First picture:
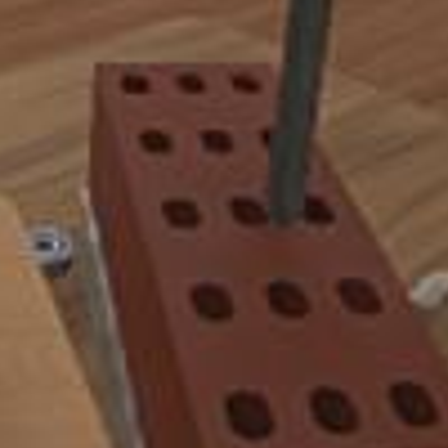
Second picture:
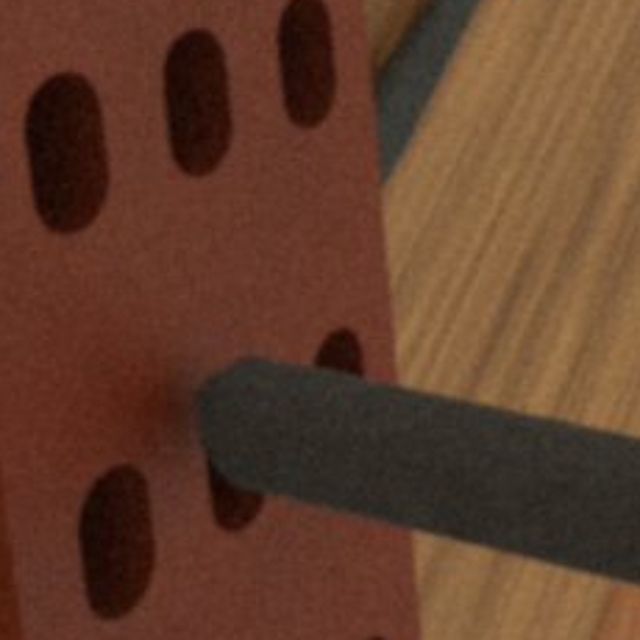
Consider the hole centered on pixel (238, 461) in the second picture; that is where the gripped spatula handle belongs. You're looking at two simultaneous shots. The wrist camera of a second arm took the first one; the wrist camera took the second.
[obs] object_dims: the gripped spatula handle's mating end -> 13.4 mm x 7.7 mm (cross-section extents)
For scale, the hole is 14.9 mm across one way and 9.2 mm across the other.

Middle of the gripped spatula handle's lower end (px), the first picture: (280, 219)
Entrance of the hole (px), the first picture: (248, 211)
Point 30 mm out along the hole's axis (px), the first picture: (262, 101)
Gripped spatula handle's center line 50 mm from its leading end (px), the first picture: (308, 20)
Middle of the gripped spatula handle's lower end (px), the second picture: (213, 412)
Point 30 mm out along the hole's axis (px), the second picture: (492, 504)
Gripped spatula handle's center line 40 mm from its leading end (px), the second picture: (568, 494)
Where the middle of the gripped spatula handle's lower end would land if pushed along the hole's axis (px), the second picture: (192, 409)
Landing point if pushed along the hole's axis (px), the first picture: (278, 228)
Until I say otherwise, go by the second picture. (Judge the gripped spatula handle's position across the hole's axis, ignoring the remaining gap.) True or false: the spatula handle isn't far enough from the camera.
True
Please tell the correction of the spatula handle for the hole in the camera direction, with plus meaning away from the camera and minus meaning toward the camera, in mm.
+9.0 mm
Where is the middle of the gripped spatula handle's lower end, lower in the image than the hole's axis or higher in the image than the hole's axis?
Higher
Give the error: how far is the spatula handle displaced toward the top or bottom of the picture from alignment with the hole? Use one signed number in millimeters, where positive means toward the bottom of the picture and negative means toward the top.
-4.2 mm
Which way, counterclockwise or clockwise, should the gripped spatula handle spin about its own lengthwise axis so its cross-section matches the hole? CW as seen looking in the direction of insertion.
Clockwise
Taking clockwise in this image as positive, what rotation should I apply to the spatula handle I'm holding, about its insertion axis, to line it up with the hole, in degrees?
+4.4°
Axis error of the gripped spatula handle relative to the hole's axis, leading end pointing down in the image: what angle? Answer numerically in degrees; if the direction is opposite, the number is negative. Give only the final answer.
-3.2
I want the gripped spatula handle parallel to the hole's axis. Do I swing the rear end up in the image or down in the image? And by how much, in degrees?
Up, 3.2°
